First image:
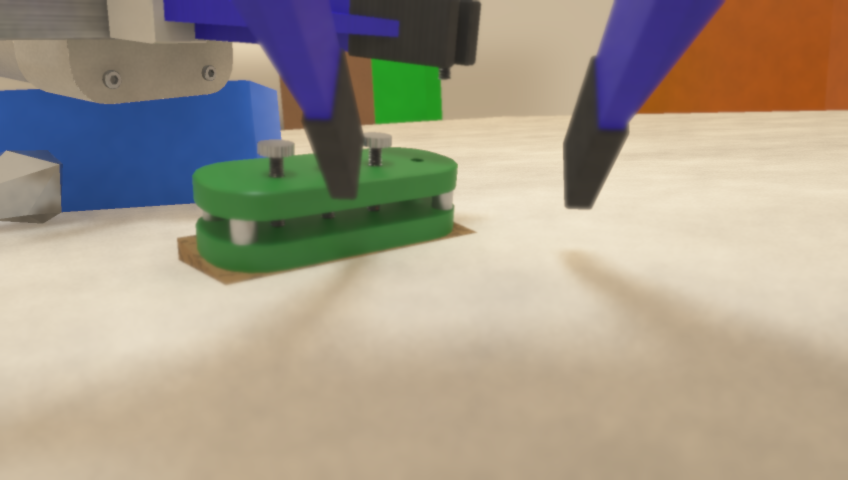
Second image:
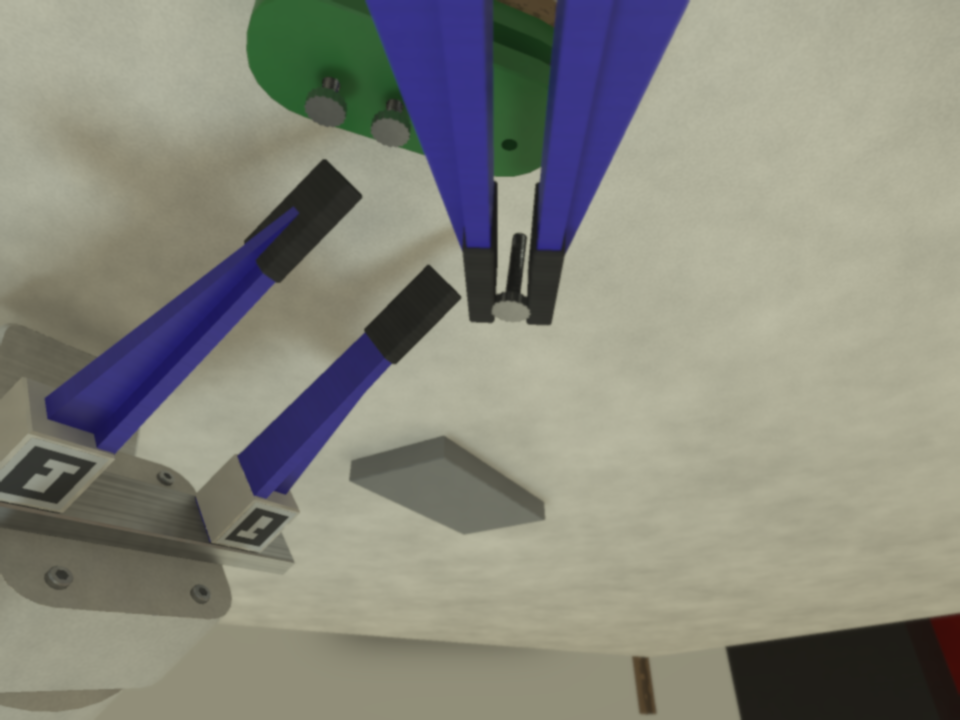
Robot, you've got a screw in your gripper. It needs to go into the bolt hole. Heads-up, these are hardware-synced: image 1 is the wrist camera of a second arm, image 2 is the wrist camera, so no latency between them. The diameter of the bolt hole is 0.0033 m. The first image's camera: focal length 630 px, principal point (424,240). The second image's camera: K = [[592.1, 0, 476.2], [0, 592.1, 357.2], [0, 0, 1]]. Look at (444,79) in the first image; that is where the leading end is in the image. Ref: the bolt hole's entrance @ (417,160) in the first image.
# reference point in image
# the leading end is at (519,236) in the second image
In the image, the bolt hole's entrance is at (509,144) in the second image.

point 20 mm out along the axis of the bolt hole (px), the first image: (422,72)
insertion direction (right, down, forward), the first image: [-0.06, 0.94, 0.34]
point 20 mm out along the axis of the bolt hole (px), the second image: (505,227)
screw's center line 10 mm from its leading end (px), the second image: (514,279)
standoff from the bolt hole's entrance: 18.9 mm
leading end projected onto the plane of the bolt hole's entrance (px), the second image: (523,160)
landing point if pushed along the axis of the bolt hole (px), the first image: (439,161)

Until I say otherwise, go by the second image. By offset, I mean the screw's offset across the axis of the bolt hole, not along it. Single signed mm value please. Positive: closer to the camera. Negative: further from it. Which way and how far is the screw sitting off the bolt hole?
-4.3

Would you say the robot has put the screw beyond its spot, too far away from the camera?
Yes

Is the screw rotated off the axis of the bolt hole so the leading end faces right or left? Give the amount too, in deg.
4° right

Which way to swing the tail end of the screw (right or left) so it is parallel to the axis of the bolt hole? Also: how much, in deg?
4° right

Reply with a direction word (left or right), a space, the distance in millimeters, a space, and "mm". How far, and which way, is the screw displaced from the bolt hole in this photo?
right 2.9 mm

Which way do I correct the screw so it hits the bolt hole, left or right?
left

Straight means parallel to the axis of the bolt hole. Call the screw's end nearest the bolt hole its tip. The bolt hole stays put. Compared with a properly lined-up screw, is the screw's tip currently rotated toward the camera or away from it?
The tip is rotated 4° away from the camera.

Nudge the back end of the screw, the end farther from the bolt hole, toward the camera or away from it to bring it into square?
Away from it
